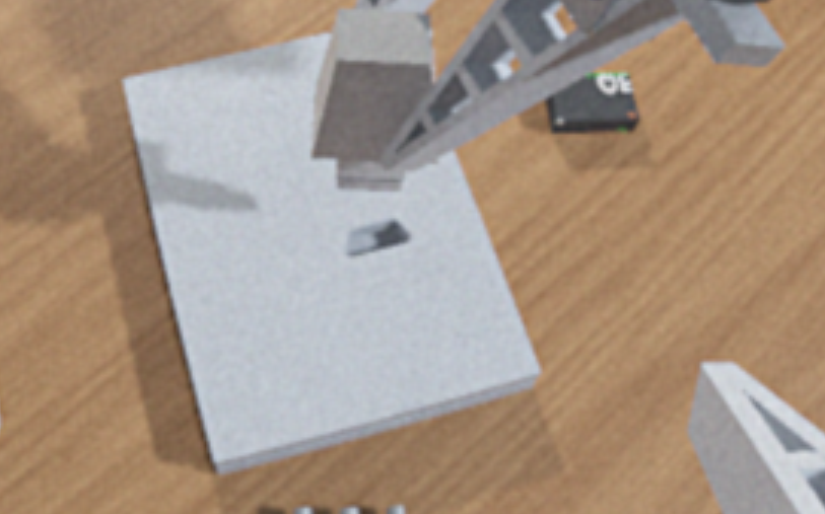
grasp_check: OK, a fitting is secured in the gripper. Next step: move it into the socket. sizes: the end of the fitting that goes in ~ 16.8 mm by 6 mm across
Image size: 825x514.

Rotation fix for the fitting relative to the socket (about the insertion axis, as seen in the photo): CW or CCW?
CCW
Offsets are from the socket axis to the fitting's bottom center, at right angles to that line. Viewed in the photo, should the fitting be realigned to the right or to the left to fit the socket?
Right
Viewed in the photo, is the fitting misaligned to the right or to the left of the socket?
Left
